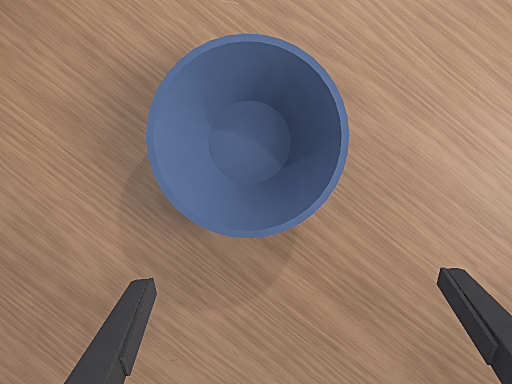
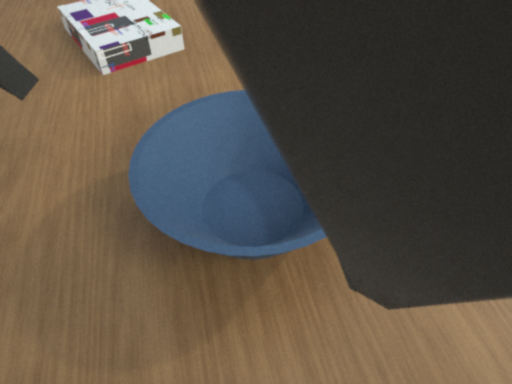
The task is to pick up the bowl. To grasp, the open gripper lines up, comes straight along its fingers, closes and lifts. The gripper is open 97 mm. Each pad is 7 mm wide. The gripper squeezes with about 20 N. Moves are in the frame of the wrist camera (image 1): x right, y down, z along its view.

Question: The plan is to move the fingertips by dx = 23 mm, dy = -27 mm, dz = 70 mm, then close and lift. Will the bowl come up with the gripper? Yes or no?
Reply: No

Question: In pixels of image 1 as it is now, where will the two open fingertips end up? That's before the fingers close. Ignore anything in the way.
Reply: (233, 201) and (416, 194)

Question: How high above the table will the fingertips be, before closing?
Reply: 8 mm

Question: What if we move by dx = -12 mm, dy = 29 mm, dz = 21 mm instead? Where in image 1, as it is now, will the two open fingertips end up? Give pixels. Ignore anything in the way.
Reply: (139, 343) and (380, 335)

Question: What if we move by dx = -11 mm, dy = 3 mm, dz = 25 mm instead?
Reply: (145, 278) and (381, 270)

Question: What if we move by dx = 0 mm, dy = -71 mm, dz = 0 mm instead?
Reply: (155, 80) and (437, 67)

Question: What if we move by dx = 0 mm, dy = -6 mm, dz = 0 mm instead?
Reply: (155, 268) and (437, 257)

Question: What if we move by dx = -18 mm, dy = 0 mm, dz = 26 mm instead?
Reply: (128, 269) and (362, 261)

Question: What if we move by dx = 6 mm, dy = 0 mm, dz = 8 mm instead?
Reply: (176, 279) and (442, 270)
